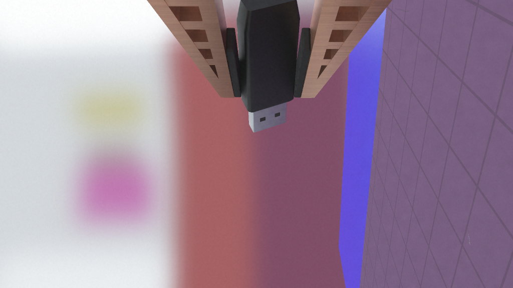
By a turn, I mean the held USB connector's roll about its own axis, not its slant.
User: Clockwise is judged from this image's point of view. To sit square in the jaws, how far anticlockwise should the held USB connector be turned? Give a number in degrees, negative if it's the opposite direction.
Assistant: -23
